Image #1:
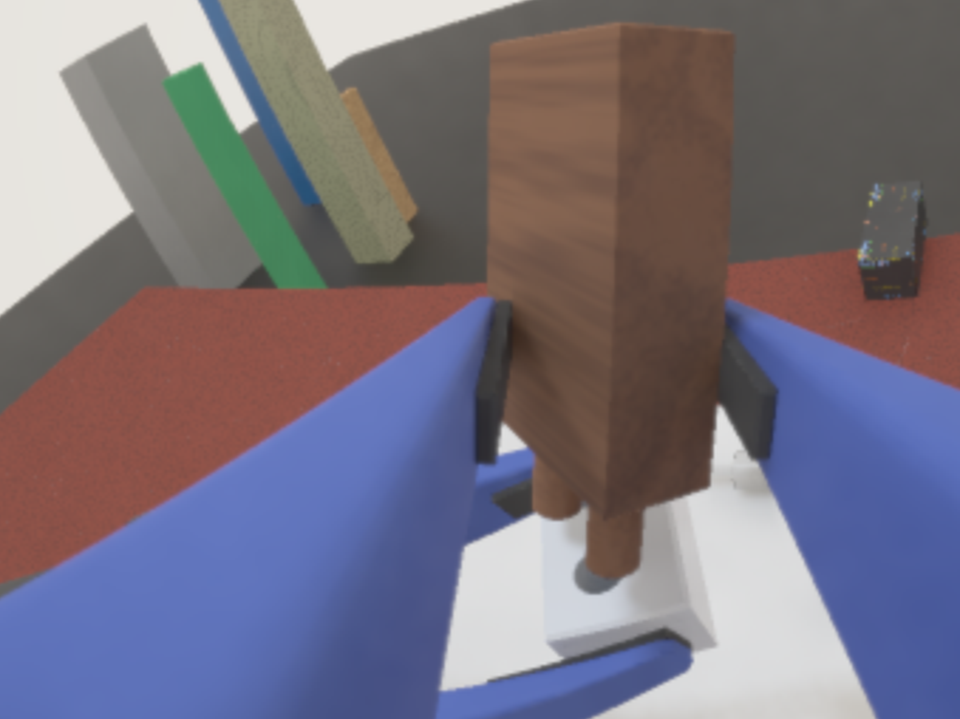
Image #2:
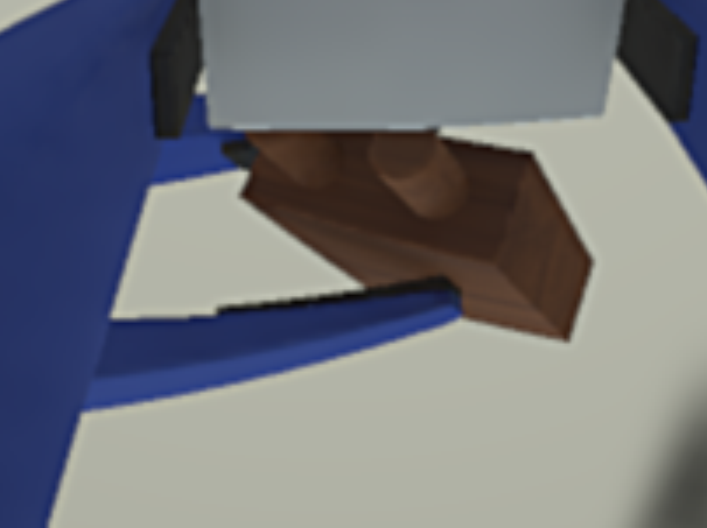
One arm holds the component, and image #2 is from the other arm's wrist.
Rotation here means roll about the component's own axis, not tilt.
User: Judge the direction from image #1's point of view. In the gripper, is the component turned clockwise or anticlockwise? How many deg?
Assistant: Anticlockwise, 26 degrees
